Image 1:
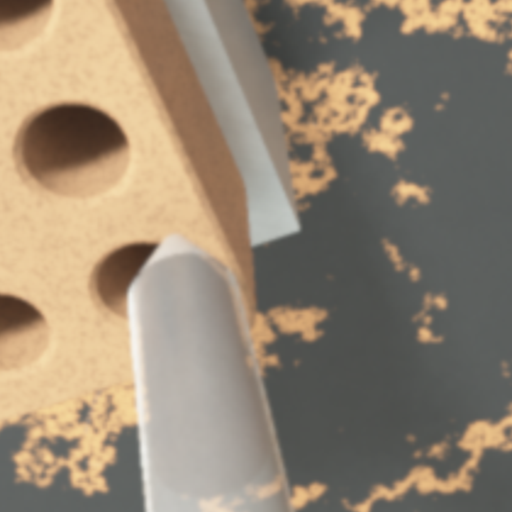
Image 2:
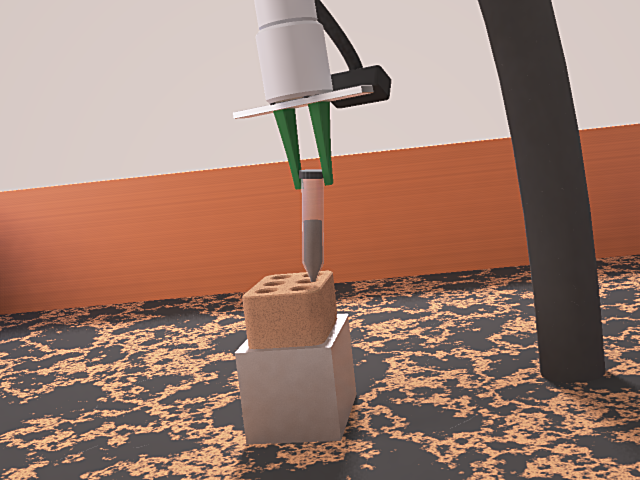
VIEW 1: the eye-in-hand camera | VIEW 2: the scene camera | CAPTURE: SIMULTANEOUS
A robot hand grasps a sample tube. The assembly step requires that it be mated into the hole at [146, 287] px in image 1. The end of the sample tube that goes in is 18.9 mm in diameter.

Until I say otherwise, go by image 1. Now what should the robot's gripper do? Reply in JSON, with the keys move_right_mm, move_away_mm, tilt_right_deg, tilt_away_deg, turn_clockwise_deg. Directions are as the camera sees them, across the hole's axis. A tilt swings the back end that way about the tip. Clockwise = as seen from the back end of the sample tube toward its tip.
{"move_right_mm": -5.1, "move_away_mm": 12.4, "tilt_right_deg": -6, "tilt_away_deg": 1, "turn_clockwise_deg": 0}
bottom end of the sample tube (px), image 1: (175, 244)
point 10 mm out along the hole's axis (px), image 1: (143, 320)
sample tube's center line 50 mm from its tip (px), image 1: (207, 434)
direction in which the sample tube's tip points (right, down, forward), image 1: [-0.15, -0.50, 0.85]
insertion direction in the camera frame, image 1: [-0.04, -0.52, 0.86]
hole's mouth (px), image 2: (301, 288)
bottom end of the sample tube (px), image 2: (313, 281)
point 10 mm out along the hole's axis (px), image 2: (299, 276)
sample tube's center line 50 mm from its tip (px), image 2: (312, 226)
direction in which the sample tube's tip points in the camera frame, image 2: [0.01, 0.98, 0.17]
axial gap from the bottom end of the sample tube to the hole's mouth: 3 mm
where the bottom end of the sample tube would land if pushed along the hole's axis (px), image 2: (313, 285)
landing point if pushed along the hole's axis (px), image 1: (175, 235)
